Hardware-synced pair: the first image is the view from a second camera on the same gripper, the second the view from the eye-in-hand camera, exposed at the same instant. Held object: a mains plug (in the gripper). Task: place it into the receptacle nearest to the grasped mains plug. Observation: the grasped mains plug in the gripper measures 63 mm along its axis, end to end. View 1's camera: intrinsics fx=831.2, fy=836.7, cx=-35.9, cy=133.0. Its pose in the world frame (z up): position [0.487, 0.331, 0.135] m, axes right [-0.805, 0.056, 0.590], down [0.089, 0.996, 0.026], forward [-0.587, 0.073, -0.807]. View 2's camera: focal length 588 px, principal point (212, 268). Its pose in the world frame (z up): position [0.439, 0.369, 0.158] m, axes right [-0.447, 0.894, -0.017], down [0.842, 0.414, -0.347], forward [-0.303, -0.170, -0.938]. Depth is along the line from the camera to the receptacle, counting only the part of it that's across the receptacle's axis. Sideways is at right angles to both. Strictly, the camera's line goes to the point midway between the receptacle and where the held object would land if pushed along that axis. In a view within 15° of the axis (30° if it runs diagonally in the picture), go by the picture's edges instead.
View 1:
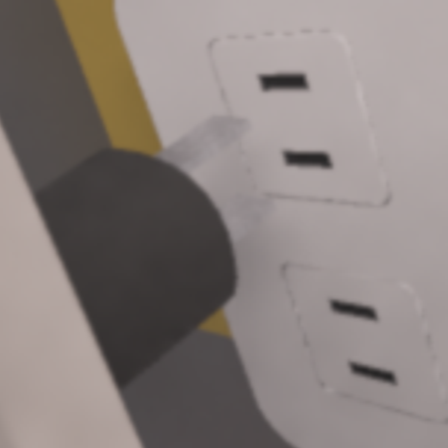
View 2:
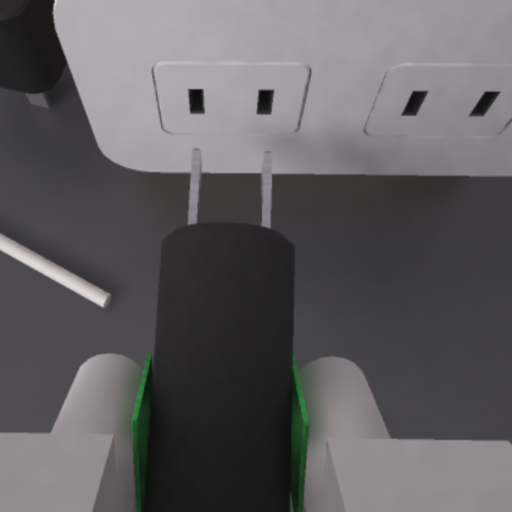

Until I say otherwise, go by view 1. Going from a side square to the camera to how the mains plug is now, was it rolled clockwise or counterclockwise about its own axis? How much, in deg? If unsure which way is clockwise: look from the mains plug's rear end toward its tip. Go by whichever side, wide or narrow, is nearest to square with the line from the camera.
clockwise, 33°
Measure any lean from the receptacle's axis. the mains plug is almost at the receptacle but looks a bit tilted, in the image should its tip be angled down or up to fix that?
its tip should be angled up.
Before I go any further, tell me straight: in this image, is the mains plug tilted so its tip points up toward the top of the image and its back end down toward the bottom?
No
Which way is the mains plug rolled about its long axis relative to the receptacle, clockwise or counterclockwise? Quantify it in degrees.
0°
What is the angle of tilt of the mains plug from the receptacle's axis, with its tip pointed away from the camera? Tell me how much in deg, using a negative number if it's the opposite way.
-6
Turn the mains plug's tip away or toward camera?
away
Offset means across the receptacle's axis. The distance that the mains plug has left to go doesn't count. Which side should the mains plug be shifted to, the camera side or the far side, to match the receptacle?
The camera side, 1.6 mm.
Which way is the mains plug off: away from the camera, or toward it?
away
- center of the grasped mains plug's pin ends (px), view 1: (246, 160)
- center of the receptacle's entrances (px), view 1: (295, 121)
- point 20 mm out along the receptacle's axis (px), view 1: (218, 197)
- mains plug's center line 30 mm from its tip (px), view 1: (87, 277)
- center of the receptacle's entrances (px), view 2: (230, 102)
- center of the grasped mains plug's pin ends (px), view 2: (232, 155)
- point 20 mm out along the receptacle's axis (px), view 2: (229, 198)
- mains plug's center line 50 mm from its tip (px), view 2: (219, 440)
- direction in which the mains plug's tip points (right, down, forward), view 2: [0.05, -0.98, 0.20]
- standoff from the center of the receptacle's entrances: 0.0104 m
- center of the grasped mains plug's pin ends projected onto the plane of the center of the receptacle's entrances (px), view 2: (232, 107)
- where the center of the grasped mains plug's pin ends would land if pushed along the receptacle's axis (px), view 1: (284, 123)
